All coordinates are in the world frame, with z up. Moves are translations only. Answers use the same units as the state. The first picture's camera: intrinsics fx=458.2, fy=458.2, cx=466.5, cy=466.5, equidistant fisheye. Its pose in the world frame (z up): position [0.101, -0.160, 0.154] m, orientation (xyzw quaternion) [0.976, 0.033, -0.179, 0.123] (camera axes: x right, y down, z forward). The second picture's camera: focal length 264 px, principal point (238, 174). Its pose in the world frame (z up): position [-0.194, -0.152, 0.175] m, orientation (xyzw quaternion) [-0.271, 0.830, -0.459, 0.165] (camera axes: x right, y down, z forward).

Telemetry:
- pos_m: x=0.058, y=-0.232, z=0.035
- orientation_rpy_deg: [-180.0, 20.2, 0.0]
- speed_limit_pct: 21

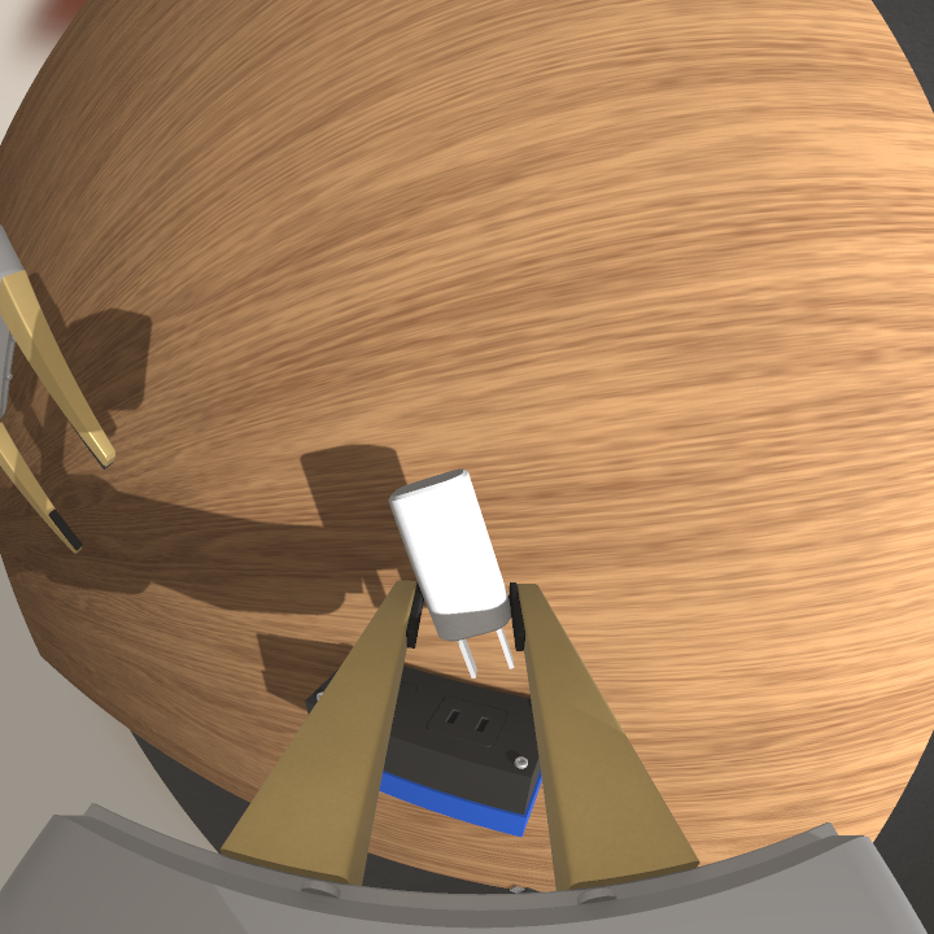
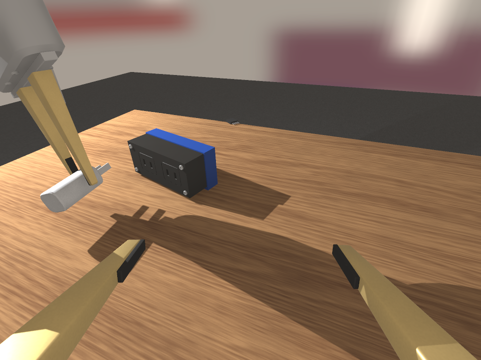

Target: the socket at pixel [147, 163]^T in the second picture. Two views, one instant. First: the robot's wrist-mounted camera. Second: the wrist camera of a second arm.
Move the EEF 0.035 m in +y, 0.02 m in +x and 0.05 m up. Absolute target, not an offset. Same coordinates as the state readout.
x=0.078, y=-0.197, z=0.085
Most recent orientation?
[-180.0, 20.2, 0.0]
